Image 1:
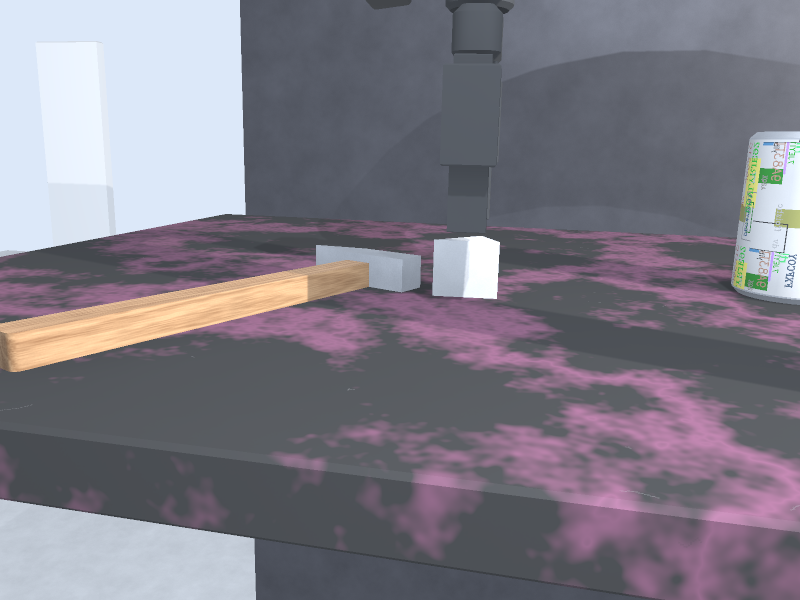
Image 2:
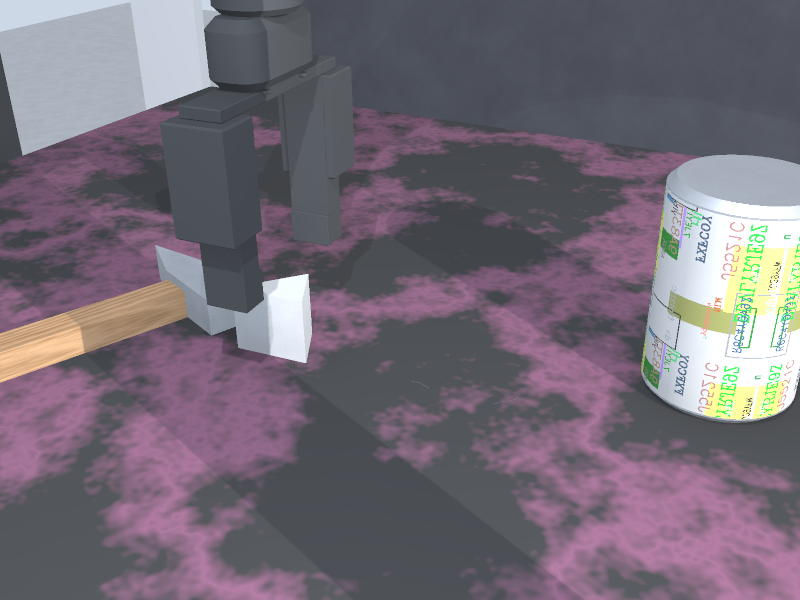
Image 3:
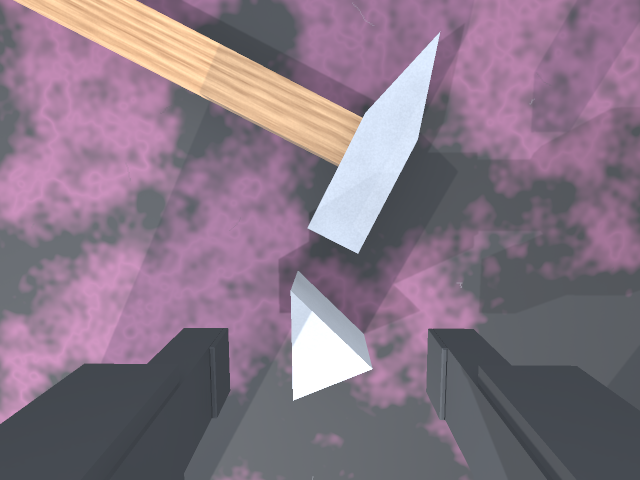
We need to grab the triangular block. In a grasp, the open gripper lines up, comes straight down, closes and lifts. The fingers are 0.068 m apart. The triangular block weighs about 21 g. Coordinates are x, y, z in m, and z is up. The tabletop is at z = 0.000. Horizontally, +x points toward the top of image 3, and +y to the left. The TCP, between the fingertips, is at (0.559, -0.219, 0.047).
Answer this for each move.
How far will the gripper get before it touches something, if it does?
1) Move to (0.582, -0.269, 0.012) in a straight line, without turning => About 0.028 m
